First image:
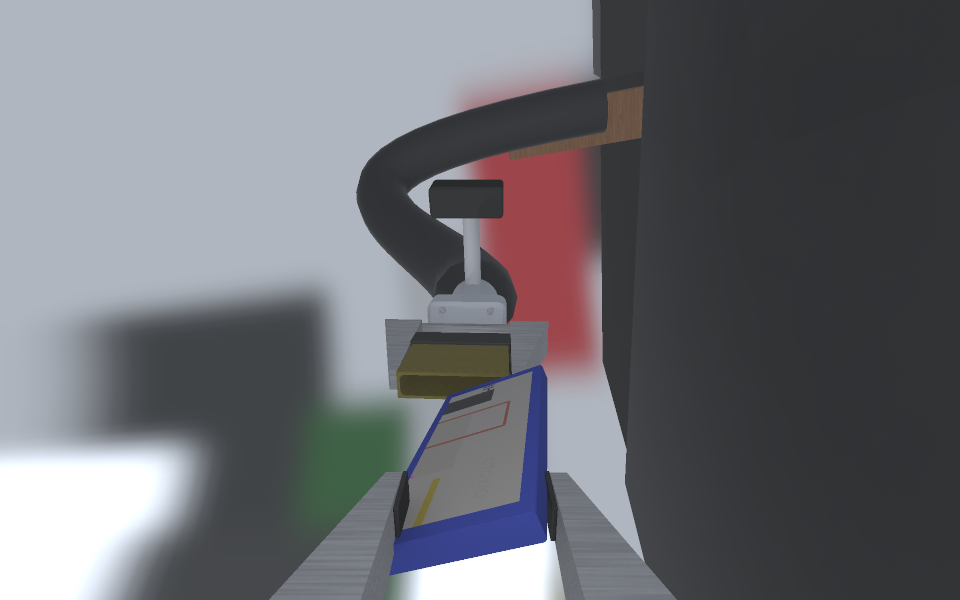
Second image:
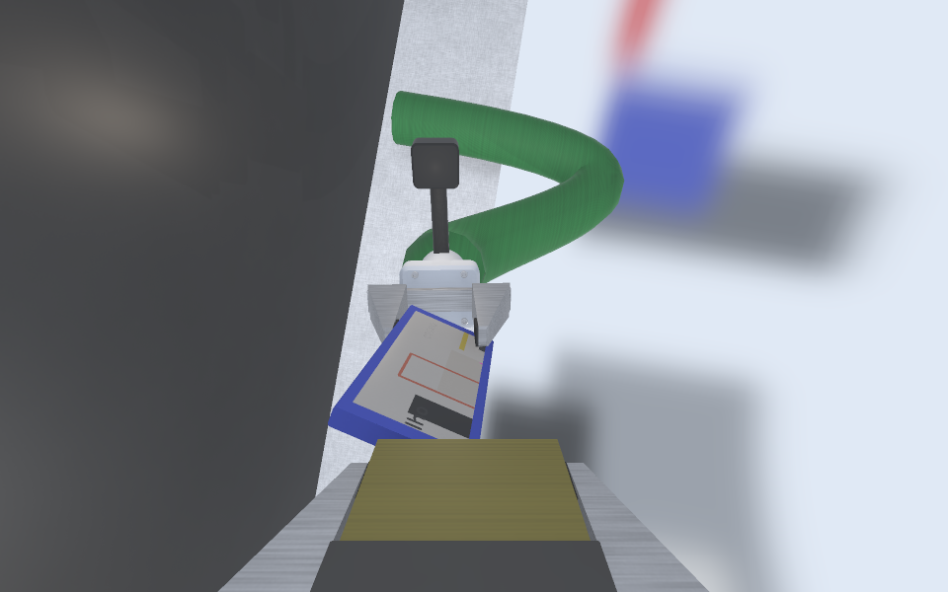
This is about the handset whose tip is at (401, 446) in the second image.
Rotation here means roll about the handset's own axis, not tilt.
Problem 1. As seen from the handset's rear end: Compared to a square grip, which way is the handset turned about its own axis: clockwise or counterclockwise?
Counterclockwise

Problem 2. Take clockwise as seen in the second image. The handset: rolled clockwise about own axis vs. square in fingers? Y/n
Yes
